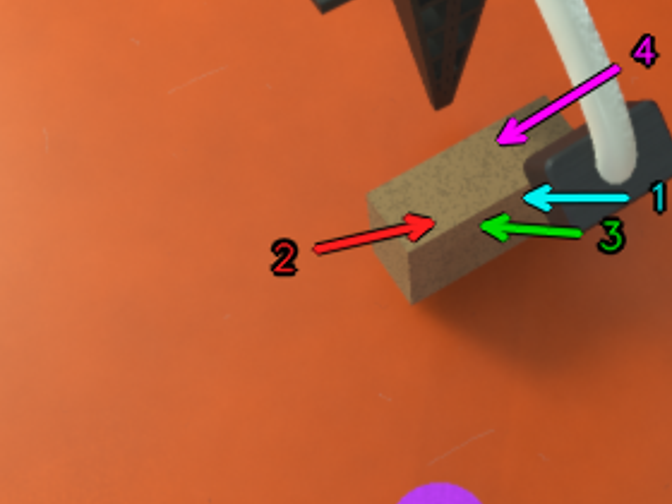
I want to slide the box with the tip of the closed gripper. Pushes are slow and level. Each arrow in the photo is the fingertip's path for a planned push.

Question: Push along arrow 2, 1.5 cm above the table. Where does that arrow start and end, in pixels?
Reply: From (317, 249) to (428, 223)

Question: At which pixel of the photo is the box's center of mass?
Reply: (477, 202)

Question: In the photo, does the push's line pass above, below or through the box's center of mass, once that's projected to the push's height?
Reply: Through it

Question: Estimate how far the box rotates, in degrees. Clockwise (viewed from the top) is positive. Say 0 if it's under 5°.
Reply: 0
